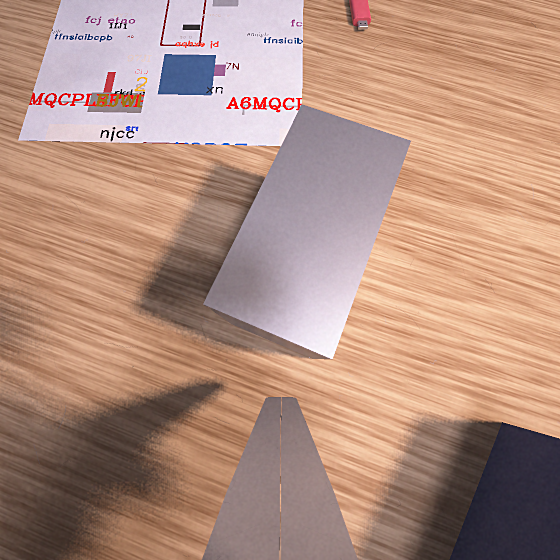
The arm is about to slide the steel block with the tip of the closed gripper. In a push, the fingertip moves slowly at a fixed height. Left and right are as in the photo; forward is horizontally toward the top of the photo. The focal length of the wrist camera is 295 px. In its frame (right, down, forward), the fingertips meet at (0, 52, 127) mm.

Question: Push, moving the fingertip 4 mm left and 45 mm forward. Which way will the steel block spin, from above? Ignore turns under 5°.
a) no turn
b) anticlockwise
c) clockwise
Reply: c

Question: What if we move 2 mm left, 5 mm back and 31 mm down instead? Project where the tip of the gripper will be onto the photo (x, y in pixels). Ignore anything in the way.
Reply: (277, 402)

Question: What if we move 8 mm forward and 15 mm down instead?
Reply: (281, 380)
